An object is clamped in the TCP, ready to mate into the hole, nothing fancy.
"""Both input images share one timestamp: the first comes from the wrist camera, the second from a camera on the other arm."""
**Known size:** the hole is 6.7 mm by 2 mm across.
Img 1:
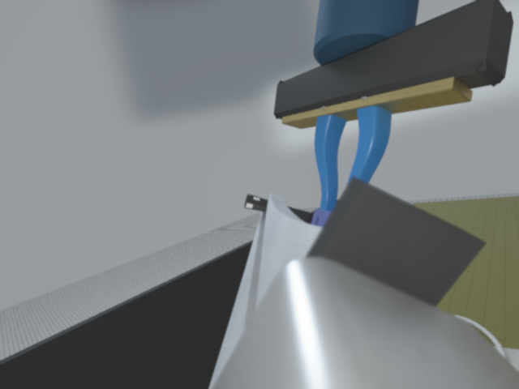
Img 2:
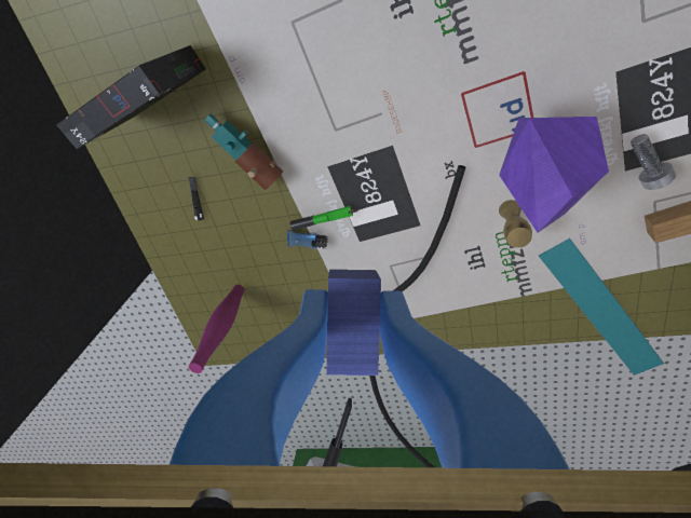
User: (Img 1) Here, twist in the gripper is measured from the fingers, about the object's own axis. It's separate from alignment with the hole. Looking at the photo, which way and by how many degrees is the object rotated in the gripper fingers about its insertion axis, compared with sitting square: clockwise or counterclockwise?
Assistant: counterclockwise, 21°

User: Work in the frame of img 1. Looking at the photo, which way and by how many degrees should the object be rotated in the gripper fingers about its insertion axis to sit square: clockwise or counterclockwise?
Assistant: clockwise, 21°

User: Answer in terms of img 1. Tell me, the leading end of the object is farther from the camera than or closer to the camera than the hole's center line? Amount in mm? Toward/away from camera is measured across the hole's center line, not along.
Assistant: closer, 2 mm

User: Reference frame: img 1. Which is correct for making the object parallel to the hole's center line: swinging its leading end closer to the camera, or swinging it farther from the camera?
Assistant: farther

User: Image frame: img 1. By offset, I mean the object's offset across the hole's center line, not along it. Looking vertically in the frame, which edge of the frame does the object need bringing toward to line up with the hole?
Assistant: The bottom edge

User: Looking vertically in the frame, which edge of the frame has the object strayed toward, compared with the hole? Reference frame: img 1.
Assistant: The top edge
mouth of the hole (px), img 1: [316, 221]
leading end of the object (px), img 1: [308, 216]
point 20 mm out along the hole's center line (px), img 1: [295, 216]
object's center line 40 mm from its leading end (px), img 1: [251, 202]
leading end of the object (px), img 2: [350, 402]
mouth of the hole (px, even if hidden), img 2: [344, 364]
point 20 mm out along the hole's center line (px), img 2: [342, 429]
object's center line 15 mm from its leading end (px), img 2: [335, 448]
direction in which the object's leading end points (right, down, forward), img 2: [0.29, -0.95, -0.12]
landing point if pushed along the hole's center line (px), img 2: [351, 366]
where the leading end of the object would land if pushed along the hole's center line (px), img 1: [319, 219]

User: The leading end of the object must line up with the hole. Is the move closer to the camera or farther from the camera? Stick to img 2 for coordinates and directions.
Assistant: farther

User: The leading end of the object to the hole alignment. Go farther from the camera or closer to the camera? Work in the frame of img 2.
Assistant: farther
